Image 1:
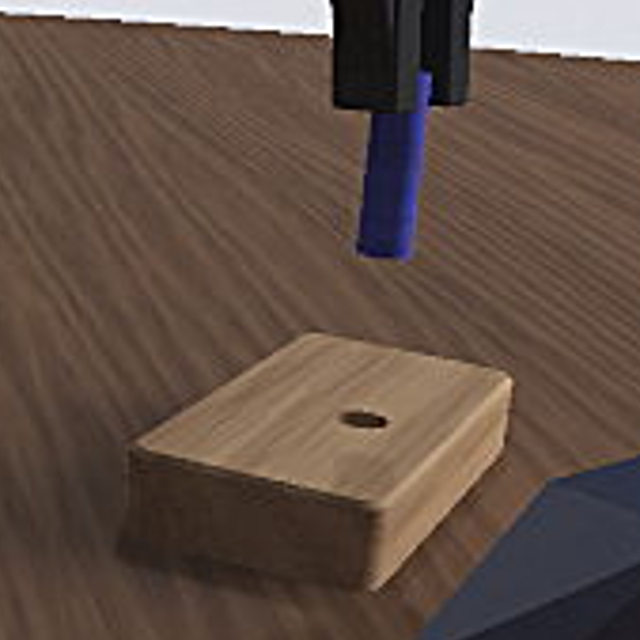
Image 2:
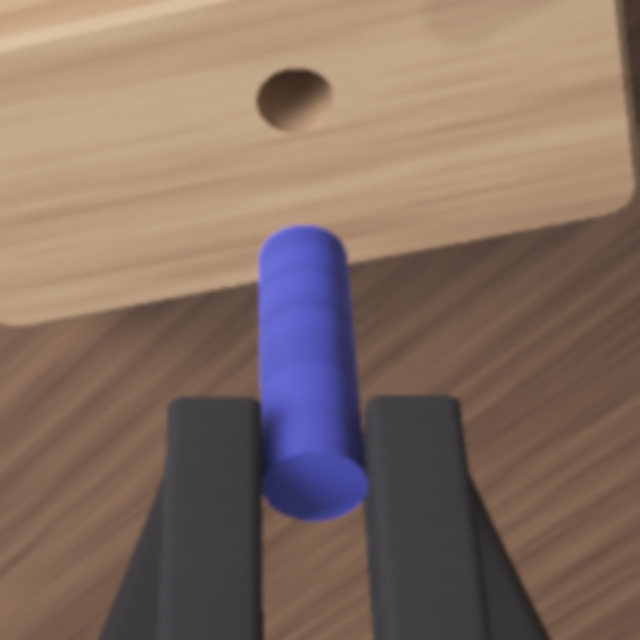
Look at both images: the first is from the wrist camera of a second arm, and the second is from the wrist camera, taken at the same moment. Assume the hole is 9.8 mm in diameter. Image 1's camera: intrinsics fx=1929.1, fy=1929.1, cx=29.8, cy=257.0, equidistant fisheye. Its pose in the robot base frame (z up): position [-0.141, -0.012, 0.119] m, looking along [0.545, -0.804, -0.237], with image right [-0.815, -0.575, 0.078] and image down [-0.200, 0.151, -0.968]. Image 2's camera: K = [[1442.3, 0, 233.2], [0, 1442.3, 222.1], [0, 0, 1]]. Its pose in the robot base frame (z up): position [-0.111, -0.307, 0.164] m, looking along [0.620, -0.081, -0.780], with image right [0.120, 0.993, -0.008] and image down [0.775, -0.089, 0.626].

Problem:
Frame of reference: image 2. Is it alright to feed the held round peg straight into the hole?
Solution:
Yes. It's lined up and straight, so guide it straight in.
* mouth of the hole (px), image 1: (361, 419)
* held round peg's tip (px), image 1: (382, 253)
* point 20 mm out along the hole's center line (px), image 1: (375, 311)
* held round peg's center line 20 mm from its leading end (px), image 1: (396, 139)
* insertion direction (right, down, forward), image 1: [-0.08, 0.97, 0.24]
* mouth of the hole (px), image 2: (295, 100)
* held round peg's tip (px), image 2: (303, 259)
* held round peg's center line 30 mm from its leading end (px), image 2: (314, 471)
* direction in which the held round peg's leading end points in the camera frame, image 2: [0.01, -0.63, 0.78]
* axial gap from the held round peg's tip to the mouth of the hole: 30.4 mm
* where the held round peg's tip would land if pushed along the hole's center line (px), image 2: (296, 100)
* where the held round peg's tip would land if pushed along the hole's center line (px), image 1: (361, 419)
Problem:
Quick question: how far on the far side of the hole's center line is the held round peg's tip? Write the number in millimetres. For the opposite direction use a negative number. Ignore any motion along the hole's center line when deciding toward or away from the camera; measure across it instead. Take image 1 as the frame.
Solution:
-0.1
